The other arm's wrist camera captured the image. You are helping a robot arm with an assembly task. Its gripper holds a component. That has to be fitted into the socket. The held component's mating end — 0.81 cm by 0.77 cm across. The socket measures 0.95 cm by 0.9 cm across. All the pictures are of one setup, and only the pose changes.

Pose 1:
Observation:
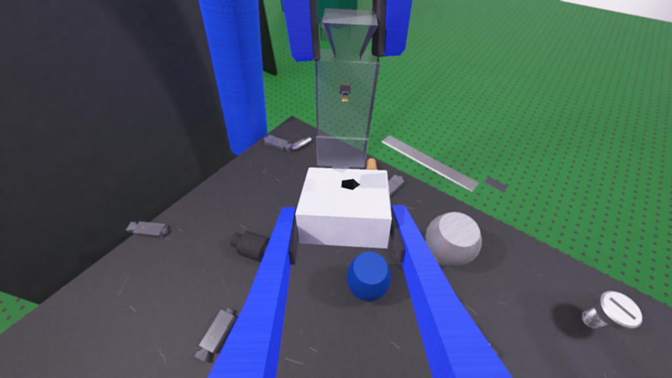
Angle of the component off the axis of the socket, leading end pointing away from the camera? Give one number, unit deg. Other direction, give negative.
12.2

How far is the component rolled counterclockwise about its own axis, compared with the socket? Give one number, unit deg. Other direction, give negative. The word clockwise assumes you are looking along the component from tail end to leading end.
3.3

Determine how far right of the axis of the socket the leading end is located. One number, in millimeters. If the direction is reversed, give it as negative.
-4

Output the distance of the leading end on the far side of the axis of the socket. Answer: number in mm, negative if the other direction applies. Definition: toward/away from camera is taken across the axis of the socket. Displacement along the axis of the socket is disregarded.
-3

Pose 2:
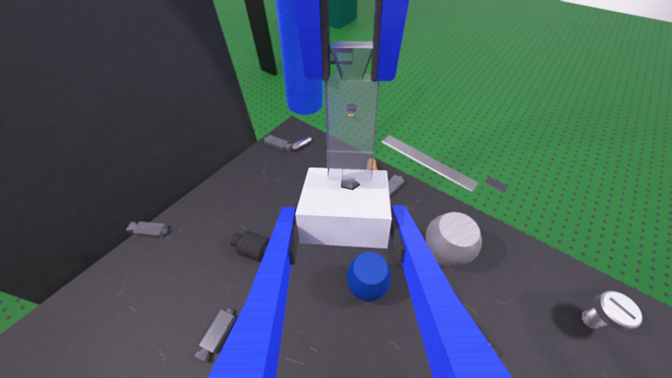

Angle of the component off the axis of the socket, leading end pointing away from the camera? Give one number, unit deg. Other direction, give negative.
0.0

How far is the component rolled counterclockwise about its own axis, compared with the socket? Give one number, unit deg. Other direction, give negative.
0.0

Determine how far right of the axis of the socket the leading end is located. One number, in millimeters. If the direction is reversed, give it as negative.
0

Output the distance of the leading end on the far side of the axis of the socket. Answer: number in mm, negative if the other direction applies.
0

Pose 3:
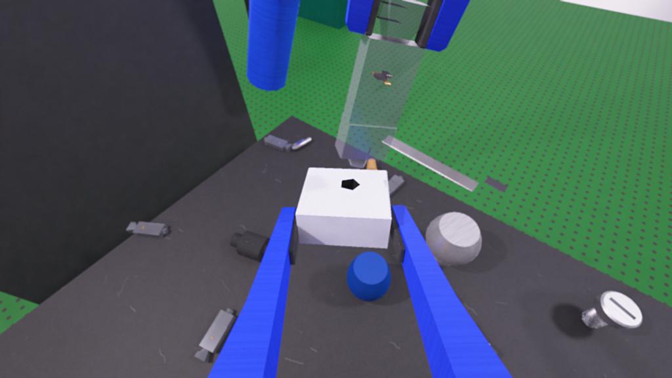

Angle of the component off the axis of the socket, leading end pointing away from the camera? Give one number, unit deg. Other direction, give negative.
0.8

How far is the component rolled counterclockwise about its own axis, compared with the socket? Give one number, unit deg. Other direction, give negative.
18.3

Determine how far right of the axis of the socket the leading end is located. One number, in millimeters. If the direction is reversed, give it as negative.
3

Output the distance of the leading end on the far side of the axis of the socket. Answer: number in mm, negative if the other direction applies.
-4

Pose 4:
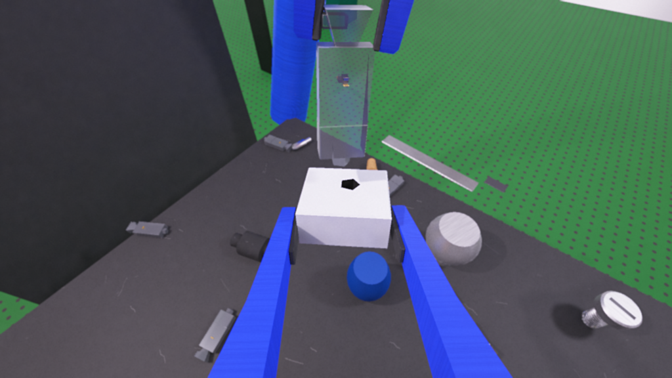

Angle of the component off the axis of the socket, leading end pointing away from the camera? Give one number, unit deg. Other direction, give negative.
1.4

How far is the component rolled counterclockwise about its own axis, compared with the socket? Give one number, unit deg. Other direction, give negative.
13.3

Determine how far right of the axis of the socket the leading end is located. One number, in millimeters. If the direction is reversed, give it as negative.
-4

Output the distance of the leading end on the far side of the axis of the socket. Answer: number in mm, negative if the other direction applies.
2

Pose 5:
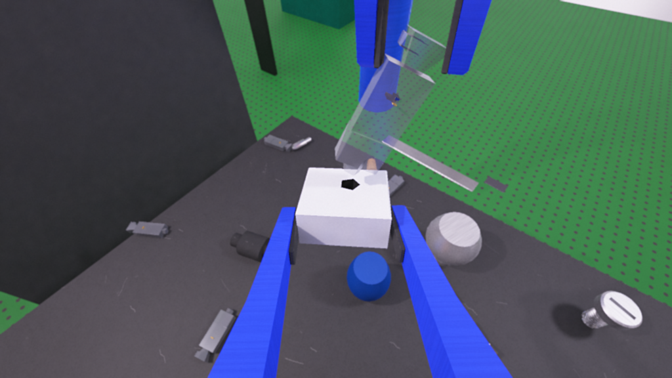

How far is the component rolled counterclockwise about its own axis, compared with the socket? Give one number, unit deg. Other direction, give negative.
7.2

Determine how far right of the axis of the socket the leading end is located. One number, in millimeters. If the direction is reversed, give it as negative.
0

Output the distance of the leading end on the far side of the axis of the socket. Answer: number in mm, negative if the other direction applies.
0

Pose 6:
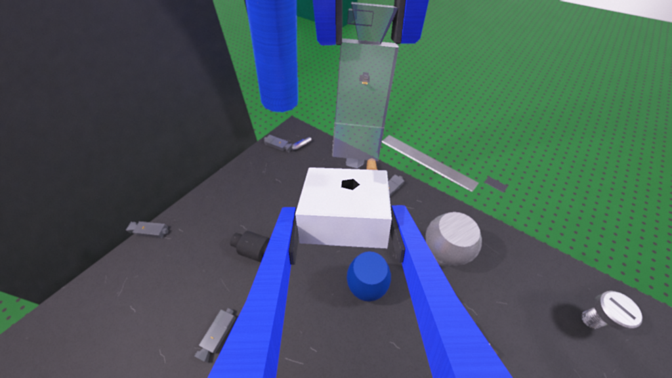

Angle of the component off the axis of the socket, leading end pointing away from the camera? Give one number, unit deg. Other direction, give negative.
-2.2

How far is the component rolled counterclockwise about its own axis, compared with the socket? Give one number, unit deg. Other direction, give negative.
0.8

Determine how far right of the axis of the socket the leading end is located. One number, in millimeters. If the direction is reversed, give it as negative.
2

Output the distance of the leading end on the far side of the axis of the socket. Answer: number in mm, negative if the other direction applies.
0

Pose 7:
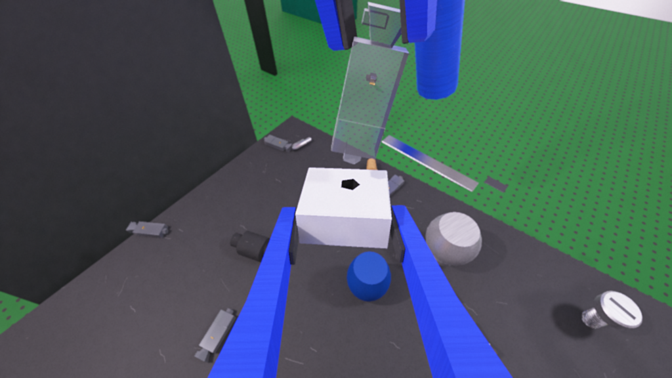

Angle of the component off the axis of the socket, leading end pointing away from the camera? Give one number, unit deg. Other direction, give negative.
0.2

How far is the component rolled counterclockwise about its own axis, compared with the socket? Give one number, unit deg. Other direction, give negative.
1.7

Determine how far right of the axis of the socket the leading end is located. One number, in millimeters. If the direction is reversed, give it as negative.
0

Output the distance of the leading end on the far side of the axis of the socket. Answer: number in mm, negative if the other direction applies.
4

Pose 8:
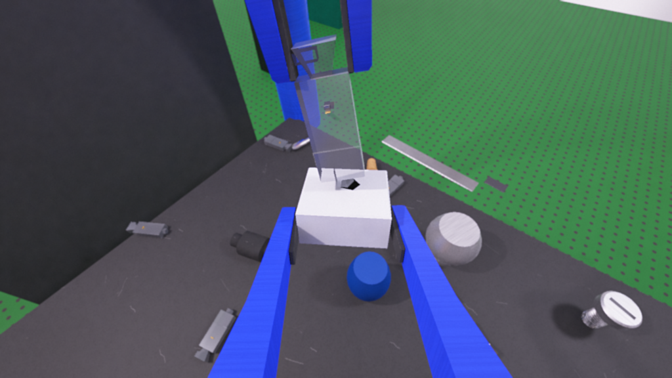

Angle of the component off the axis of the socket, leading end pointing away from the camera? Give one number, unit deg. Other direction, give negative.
-0.5

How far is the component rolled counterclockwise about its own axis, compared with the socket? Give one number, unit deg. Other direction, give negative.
2.8

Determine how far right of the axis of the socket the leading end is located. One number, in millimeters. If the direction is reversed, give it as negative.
-2

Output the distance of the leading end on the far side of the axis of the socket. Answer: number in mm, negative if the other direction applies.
-2
